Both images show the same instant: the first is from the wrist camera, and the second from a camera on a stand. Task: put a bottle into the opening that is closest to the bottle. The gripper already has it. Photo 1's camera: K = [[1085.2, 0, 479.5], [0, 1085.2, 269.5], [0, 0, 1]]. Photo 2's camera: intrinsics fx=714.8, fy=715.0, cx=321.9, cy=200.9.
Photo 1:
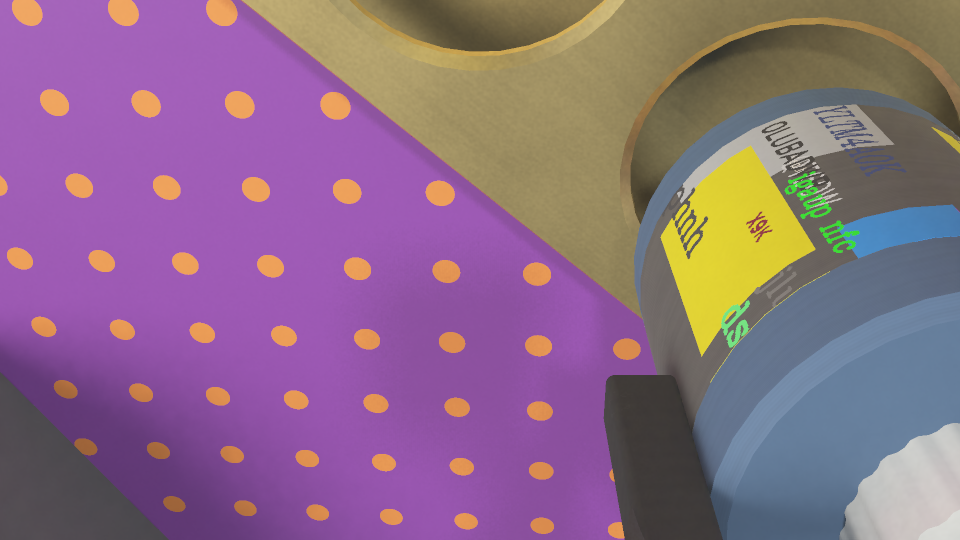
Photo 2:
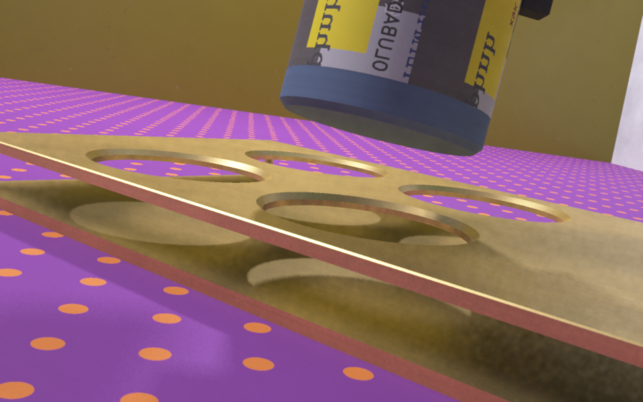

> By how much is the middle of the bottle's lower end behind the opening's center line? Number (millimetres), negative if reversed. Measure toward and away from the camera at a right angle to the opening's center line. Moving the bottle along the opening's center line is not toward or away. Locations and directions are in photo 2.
0
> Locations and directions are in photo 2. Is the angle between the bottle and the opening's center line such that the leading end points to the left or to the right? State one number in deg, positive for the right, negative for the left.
-6
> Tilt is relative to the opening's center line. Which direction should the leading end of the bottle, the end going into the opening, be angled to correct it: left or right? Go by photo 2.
right
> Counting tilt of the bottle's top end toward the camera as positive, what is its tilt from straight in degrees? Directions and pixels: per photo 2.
-9°
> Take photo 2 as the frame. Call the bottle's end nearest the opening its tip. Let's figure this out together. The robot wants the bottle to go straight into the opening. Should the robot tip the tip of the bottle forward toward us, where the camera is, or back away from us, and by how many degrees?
Back away from us, 9 degrees.
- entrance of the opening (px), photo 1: (793, 182)
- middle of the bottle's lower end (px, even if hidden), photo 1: (807, 252)
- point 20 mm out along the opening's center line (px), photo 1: (807, 240)
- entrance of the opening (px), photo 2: (367, 215)
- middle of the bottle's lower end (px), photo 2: (378, 131)
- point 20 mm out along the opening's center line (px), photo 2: (377, 147)
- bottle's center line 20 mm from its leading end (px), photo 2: (395, 64)
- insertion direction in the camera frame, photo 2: [-0.14, 0.98, 0.17]
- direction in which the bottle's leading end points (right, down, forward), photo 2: [-0.25, 0.97, 0.02]
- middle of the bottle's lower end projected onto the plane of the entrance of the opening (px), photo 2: (365, 214)
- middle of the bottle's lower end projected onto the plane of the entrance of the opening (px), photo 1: (790, 180)
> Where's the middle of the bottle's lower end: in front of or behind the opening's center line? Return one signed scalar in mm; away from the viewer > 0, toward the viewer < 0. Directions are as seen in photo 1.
-1
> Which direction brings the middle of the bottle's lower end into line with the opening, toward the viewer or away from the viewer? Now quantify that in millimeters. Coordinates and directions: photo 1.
1 mm away
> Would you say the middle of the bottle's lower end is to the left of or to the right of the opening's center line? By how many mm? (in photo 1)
0 mm
